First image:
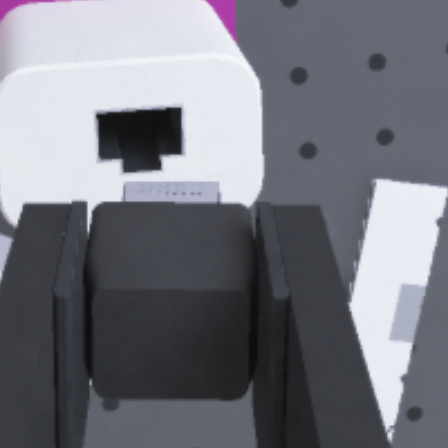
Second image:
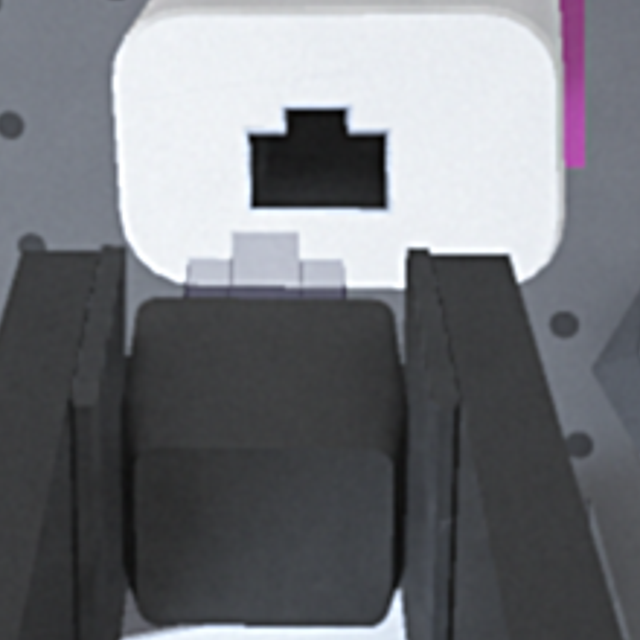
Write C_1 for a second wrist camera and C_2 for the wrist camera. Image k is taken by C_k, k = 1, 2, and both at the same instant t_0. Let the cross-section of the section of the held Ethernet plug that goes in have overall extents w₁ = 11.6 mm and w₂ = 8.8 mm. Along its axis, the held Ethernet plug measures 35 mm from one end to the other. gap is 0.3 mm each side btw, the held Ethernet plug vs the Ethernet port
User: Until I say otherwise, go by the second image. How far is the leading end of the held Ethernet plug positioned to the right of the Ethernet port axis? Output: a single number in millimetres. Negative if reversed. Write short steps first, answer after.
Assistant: Tip at (265, 298), Ethernet port at (318, 171)
Gap along the axis ≈ 27.7 mm
Pushed straight in, it lands at (303, 171)
Its miss has a component of 13.9 px to the left
Scale that way ≈ 11.41 px/mm
Offset = 13.9 / 11.41 = 1.2 mm
=> -1.2
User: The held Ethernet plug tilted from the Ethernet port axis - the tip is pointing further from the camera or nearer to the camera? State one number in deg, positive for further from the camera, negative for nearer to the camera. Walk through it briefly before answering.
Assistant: Tip at (265, 298)
30 mm back along its center line: (264, 497)
If it were straight, that would be at (205, 495)
The difference has a component of 13.9 px nearer to the camera
At about 14.66 px/mm, that's 13.9 / 14.66 = 0.9 mm
Its tail end leans asin(0.9 / 30) = 2° that way, so its tip points further from the camera
=> 2
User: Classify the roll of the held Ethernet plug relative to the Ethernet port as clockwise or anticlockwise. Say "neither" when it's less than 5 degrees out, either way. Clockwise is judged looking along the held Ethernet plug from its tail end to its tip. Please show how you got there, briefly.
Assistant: Across its tip, its midline runs from (187, 297) to (342, 299)
Matched to the Ethernet port, that would run from (187, 301) to (342, 295)
So it's rolled about 3° clockwise
=> neither
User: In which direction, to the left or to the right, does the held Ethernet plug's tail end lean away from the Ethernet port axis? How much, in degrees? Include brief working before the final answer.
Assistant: Tip at (265, 298)
30 mm back along its center line: (264, 497)
If it were straight, that would be at (205, 495)
The difference has a component of 56.8 px to the right
At about 16.46 px/mm, that's 56.8 / 16.46 = 3.5 mm
Its tail end leans asin(3.5 / 30) = 7° that way, so its tip points to the left
=> right, 7 degrees
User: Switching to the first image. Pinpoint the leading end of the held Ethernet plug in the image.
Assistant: (171, 205)
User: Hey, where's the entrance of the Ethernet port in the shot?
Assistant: (140, 133)
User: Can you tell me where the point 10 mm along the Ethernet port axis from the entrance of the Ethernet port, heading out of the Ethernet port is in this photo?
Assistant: (146, 157)
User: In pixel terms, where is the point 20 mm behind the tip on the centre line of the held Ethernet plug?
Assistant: (171, 277)
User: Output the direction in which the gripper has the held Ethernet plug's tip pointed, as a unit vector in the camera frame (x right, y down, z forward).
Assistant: [0.02, -0.25, 0.97]
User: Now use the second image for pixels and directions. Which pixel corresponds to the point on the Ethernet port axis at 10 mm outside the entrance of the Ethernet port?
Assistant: (306, 212)
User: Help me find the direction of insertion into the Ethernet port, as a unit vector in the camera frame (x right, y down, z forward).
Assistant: [0.14, -0.25, 0.96]
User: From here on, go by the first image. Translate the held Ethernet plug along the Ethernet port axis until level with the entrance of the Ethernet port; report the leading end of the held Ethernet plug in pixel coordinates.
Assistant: (148, 132)
